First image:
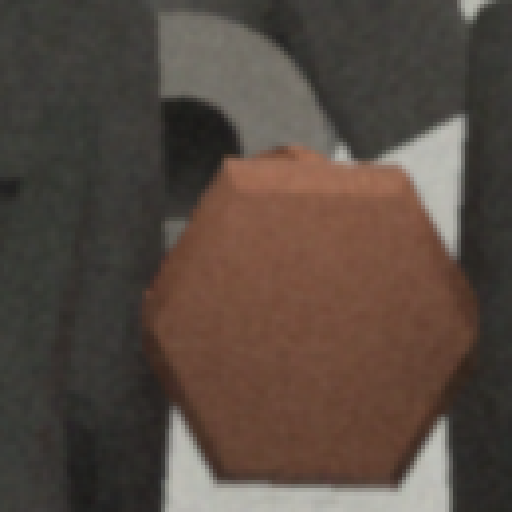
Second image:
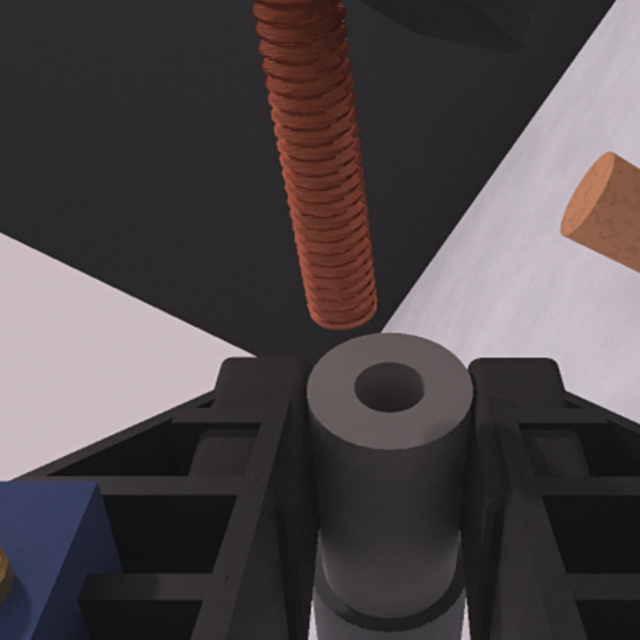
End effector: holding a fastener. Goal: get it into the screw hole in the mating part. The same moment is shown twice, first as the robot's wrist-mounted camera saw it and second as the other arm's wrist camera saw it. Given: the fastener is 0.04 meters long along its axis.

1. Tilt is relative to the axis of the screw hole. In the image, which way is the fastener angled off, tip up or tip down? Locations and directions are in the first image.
Tip down
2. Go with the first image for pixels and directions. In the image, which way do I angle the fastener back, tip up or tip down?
Tip up
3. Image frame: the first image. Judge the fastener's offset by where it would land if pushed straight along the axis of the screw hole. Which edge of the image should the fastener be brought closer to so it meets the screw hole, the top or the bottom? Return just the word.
top
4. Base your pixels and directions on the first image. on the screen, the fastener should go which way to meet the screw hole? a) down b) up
b
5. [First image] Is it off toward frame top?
No
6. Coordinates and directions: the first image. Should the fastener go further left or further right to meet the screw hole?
left
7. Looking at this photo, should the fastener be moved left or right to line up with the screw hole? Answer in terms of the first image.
It should be moved left.
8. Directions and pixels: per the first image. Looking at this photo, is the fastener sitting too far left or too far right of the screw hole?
It's sitting too far right.
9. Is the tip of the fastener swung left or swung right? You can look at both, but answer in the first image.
It's swung left.
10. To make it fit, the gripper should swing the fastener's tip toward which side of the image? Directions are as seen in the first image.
Right
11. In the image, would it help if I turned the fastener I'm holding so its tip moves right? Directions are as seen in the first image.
Yes
